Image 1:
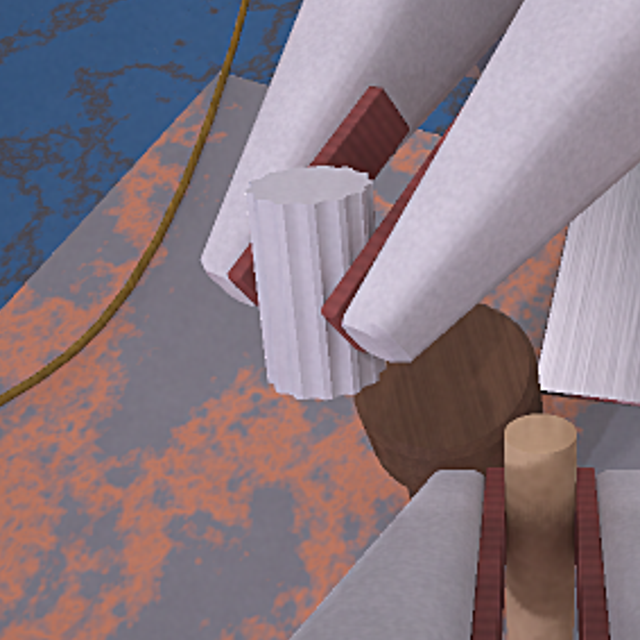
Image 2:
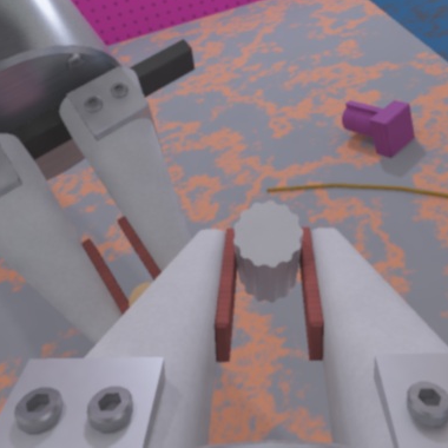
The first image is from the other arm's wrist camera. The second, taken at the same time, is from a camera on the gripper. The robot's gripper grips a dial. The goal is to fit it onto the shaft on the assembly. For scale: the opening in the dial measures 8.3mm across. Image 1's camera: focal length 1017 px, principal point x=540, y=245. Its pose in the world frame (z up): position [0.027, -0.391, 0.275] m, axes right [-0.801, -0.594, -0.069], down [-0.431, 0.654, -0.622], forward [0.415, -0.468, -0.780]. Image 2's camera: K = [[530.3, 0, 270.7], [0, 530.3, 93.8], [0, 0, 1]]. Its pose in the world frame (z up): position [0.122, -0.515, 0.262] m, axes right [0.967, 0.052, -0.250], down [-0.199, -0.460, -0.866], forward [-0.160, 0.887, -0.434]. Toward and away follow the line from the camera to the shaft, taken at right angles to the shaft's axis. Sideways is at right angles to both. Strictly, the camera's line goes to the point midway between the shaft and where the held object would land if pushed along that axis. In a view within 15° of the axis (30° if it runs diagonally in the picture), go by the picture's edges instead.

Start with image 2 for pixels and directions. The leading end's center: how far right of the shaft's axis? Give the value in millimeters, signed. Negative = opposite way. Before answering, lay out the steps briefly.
Leading end at x=268, y=272, shaft at x=146, y=299
Gap along the axis ≈ 0.8 mm
Pushed straight on, it lands at x=268, y=273
Its miss has a component of 124.3 px right
Scale that way ≈ 4.38 px/mm
Offset = 124.3 / 4.38 = 28.4 mm
Answer: 28.4
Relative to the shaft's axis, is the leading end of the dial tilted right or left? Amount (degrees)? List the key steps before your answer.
Leading end at x=268, y=272
20 mm back along its center line: x=268, y=239
If it were straight, that would be at x=267, y=239
The difference has a component of 0.6 px right
At about 4.83 px/mm, that's 0.6 / 4.83 = 0.1 mm
Its back end leans asin(0.1 / 20) = 0° that way
Answer: 0°
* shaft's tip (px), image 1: x=540, y=433
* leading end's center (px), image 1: x=327, y=370
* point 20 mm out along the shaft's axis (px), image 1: x=540, y=265
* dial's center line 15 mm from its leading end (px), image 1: x=316, y=256
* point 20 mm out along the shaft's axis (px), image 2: x=127, y=270
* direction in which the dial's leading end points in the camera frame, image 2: [0.00, 0.60, 0.80]
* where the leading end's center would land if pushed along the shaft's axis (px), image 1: x=327, y=376
